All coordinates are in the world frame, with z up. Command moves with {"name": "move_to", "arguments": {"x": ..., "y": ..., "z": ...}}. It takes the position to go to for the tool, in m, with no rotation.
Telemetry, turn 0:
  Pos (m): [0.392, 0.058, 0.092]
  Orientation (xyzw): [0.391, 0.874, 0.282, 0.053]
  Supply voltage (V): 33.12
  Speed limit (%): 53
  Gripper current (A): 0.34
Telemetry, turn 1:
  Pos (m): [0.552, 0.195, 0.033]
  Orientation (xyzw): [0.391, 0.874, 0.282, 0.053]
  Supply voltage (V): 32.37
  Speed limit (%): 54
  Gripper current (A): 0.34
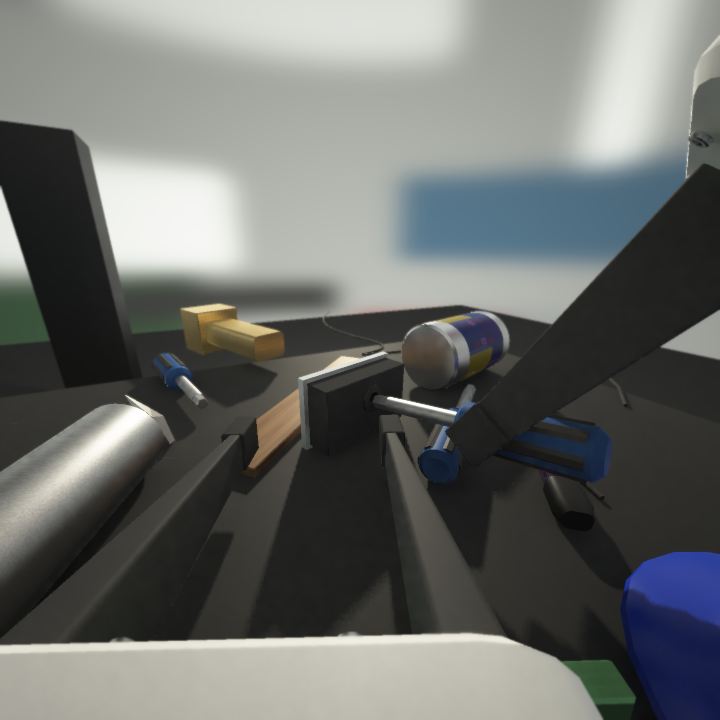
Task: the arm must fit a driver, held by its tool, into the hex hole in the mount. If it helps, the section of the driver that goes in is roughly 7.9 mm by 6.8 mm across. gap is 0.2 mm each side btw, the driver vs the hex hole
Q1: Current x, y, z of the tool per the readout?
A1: [0.552, 0.195, 0.033]
